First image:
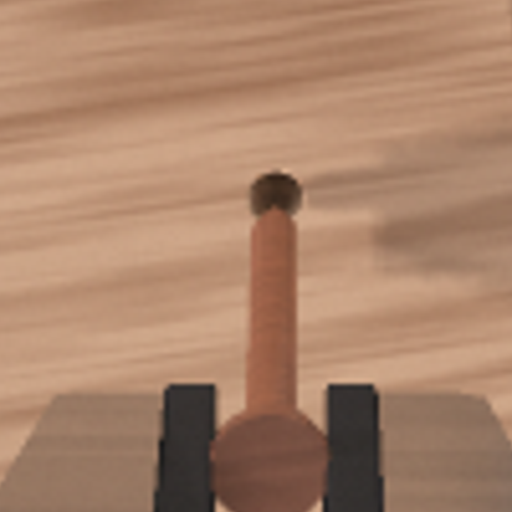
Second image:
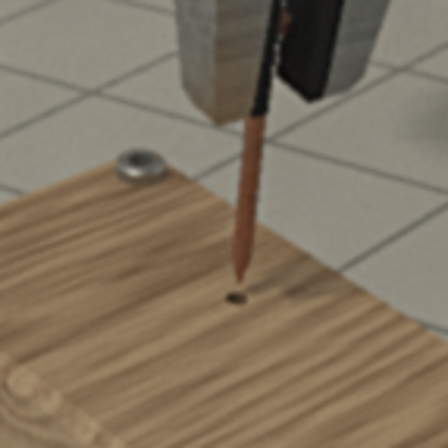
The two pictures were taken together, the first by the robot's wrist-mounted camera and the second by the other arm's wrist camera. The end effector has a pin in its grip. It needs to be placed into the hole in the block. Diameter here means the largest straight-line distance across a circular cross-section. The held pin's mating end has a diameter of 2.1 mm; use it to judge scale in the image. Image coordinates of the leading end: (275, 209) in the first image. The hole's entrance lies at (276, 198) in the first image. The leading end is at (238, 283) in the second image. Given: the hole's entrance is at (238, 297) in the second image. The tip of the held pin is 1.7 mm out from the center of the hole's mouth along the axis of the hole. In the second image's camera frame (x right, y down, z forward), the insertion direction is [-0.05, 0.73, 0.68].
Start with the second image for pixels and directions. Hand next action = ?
It's lined up and straight, so push it straight in.
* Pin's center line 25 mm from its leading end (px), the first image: (270, 429)
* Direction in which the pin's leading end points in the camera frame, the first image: [-0.08, -0.27, 0.96]
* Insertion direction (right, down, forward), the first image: [-0.08, -0.27, 0.96]
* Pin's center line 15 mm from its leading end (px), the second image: (252, 151)
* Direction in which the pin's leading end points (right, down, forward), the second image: [-0.05, 0.73, 0.68]
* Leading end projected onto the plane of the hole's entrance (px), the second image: (237, 297)
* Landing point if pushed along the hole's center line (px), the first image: (275, 197)

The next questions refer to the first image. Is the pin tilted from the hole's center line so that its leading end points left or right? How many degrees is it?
0°
